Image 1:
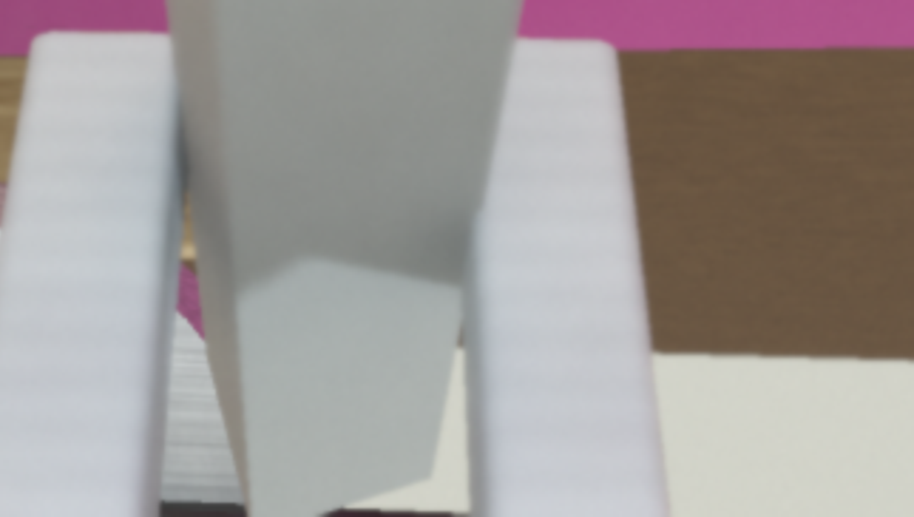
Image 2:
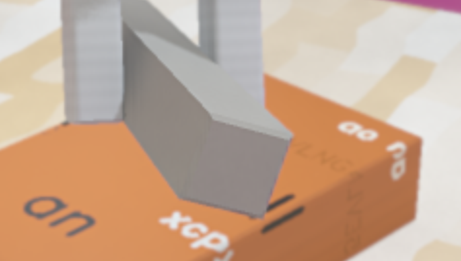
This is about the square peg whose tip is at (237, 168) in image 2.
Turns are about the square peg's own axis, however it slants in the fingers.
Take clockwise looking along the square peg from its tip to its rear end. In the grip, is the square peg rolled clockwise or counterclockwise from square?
clockwise

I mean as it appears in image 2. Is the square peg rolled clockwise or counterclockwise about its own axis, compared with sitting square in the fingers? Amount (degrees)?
clockwise, 17°

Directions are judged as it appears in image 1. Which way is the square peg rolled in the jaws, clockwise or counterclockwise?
counterclockwise

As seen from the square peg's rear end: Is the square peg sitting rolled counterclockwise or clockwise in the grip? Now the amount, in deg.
counterclockwise, 17°
